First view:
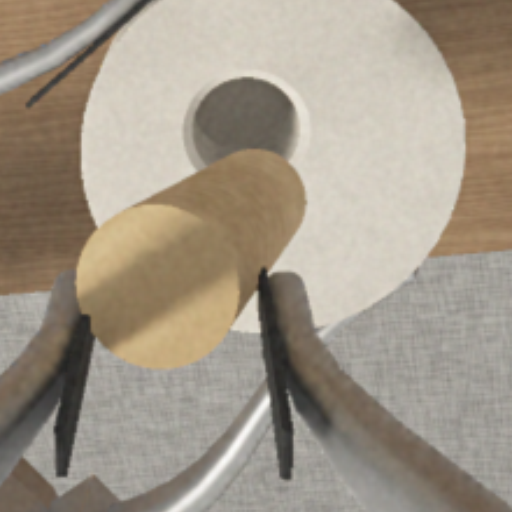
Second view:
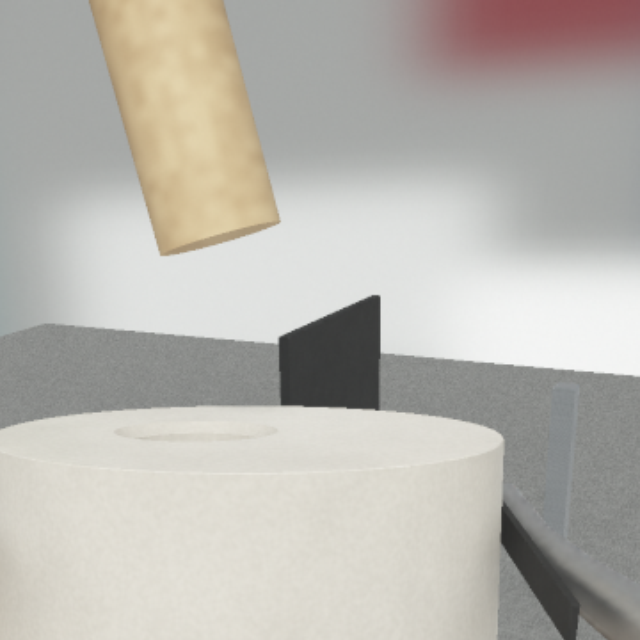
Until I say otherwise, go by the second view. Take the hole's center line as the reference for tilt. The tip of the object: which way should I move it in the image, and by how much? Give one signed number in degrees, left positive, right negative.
15°

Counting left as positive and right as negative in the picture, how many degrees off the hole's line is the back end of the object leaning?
15°

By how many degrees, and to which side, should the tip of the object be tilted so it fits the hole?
15° to the left

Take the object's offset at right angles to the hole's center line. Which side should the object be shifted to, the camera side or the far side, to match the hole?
The far side, 3.5 mm.

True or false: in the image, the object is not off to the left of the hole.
True

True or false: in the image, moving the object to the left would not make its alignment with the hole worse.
True
